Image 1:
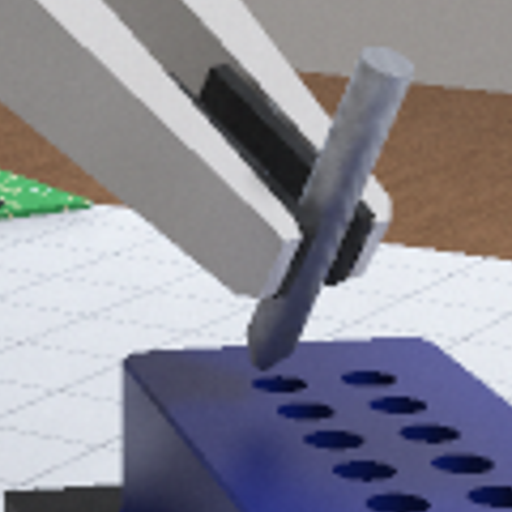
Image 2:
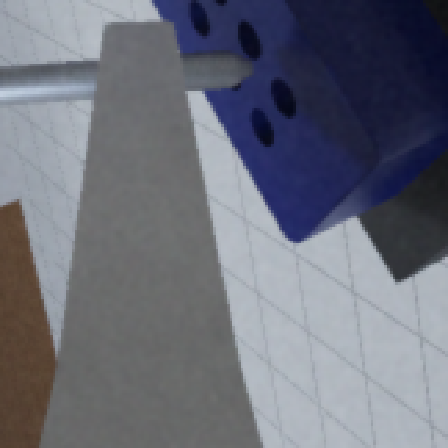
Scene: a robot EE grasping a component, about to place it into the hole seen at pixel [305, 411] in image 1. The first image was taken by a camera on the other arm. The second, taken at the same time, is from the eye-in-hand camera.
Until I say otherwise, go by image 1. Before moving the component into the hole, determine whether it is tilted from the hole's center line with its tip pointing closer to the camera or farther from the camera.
farther
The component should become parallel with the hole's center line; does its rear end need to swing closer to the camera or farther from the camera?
farther
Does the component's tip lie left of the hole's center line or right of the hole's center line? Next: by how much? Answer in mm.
4 mm left
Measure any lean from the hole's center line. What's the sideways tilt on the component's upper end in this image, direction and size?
Right, 18°
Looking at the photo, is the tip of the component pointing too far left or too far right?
It's pointing too far left.
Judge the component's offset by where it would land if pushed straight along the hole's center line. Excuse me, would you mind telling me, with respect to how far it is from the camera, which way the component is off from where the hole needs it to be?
Too far from the camera
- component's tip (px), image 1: (260, 364)
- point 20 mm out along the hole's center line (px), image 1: (310, 205)
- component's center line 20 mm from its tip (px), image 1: (331, 196)
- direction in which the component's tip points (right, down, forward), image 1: [-0.32, 0.79, 0.53]
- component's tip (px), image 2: (252, 67)
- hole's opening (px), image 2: (249, 40)
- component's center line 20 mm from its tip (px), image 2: (97, 78)
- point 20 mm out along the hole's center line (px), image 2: (119, 90)
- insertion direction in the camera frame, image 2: [0.85, -0.28, 0.45]
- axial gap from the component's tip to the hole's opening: 3 mm
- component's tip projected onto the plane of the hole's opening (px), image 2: (273, 58)
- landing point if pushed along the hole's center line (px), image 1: (259, 399)
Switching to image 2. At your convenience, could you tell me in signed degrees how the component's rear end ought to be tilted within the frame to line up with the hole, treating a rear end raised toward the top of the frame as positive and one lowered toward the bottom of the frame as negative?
-17°
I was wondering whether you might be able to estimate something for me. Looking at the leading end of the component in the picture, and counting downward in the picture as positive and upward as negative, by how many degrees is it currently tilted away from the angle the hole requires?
+17°
